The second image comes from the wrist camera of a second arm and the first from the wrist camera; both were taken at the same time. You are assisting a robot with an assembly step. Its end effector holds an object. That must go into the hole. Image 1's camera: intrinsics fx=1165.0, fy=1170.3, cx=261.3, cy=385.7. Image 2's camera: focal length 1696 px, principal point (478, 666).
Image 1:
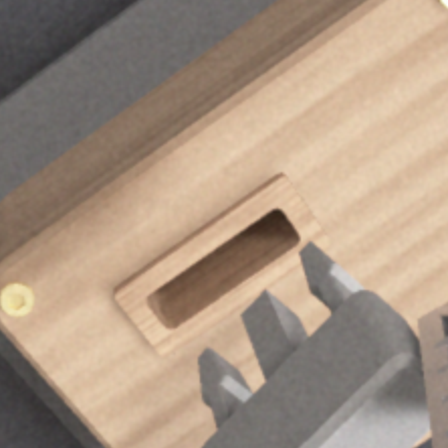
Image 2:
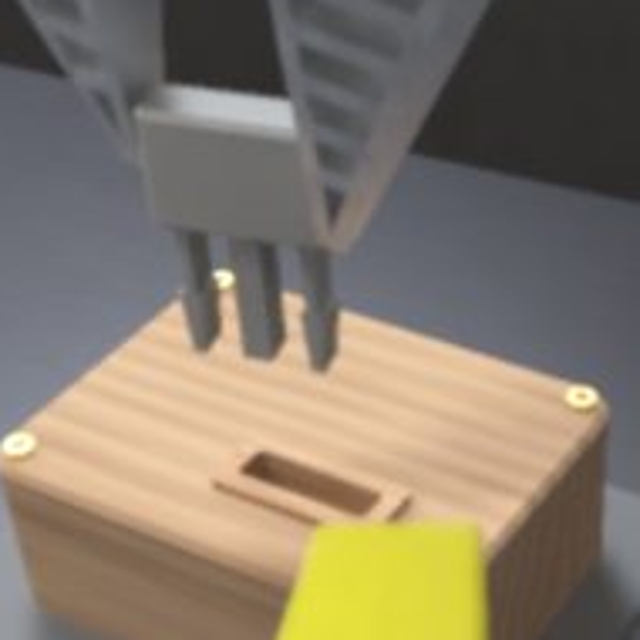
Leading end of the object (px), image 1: (268, 314)
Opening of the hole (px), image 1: (223, 270)
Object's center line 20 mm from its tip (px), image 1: (299, 384)
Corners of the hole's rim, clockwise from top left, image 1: (142, 299), (279, 204), (304, 240), (169, 333)
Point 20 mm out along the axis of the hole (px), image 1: (243, 324)
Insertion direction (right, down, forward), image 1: [-0.17, -0.45, 0.87]
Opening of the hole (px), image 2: (309, 483)
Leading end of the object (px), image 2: (265, 351)
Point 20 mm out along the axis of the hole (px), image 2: (298, 382)
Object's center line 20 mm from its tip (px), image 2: (251, 235)
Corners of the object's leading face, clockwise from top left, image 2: (208, 329), (339, 350), (325, 373), (192, 351)
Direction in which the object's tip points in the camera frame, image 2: [0.02, 0.70, 0.71]
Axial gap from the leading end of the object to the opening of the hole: 25.5 mm
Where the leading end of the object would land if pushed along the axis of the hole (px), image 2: (282, 481)
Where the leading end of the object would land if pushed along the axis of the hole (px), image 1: (239, 245)
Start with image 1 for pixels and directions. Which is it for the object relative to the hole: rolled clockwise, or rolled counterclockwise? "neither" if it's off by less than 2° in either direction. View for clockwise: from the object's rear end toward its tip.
Counterclockwise
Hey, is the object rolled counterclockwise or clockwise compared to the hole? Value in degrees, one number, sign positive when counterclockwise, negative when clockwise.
13
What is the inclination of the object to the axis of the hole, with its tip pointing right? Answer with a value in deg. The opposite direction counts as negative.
0
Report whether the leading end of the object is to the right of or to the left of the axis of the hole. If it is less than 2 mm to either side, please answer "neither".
Right
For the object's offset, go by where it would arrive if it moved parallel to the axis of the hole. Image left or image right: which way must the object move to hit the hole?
Image left
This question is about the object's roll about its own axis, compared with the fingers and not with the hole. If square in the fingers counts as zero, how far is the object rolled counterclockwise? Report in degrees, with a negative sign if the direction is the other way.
12
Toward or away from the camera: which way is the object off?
Toward the camera
